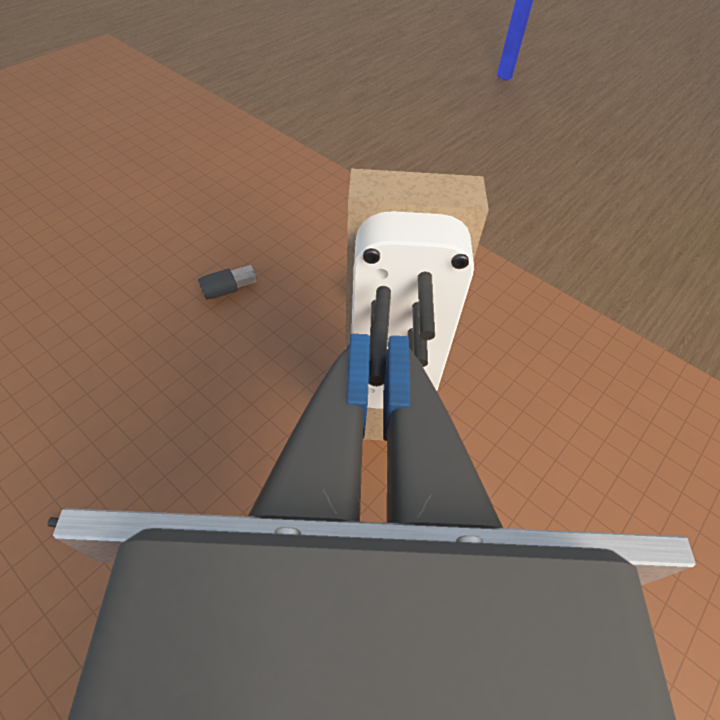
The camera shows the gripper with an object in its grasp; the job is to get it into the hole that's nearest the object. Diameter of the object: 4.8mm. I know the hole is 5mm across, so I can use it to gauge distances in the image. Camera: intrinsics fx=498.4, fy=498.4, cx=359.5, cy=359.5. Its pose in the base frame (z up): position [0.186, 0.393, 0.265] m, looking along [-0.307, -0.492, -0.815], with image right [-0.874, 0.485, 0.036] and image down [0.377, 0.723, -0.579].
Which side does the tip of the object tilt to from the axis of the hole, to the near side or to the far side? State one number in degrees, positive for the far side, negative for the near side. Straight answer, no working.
5

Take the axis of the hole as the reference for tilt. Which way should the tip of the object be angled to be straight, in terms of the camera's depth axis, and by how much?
Toward the camera, 5°

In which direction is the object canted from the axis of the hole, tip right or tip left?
right

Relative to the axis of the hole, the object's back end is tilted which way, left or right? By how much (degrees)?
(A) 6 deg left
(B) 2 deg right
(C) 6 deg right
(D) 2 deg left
D

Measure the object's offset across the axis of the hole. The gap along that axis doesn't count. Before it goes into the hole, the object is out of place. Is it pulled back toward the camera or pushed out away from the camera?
Pulled back

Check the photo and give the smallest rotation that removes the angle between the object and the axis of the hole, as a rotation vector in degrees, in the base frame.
[-5, 3, 3]

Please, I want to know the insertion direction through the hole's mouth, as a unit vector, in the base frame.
[-0.53, -0.85, 0.00]

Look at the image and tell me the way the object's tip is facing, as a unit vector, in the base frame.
[-0.56, -0.82, -0.09]

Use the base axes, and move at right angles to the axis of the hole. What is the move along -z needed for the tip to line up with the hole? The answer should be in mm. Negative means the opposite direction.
1
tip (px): (383, 291)
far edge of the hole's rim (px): (380, 279)
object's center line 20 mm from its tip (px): (379, 337)
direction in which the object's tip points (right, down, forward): [0.09, -0.75, 0.65]
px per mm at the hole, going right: 3.1

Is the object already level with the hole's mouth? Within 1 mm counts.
no
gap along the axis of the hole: 9 mm
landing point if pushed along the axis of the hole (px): (384, 271)
